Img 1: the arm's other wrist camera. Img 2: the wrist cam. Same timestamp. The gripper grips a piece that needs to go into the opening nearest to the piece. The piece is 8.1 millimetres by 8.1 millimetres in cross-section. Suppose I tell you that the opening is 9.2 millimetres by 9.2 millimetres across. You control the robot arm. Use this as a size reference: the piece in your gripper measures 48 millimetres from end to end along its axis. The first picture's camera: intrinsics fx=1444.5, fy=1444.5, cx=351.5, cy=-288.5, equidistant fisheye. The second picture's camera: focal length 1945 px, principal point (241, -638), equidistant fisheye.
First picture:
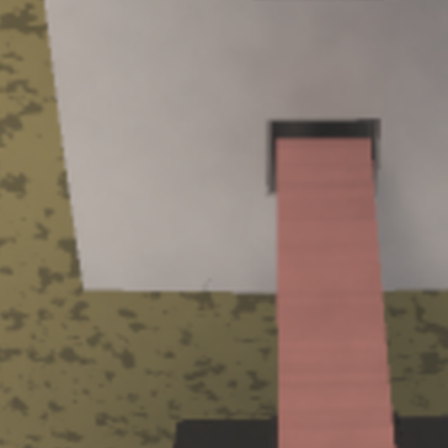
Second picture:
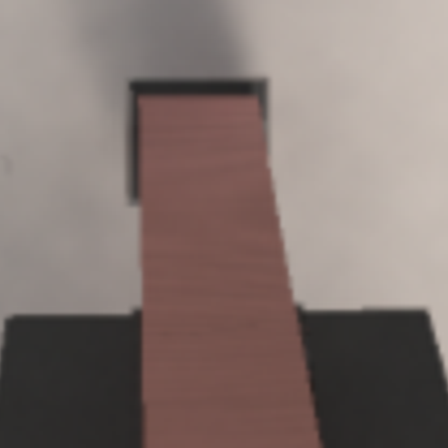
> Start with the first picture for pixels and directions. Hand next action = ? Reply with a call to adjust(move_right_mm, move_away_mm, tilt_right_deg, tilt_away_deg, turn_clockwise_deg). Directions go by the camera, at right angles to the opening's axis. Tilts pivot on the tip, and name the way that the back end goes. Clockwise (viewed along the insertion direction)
adjust(0.0, 0.0, 0, 0, 0)
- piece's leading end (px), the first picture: (322, 171)
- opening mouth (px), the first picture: (322, 160)
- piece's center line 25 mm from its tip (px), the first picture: (332, 399)
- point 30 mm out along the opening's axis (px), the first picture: (334, 437)
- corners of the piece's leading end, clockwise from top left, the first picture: (276, 139), (370, 138), (367, 202), (277, 203)
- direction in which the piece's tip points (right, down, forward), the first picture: [-0.04, -0.45, 0.89]
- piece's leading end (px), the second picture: (198, 150)
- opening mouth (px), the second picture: (197, 142)
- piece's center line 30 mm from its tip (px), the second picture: (217, 358)
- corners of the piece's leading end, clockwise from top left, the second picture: (138, 97), (257, 96), (257, 201), (140, 203)
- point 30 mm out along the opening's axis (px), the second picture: (215, 346)
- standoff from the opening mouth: 1.5 mm
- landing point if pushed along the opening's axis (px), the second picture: (197, 142)
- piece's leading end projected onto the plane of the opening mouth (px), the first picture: (322, 160)
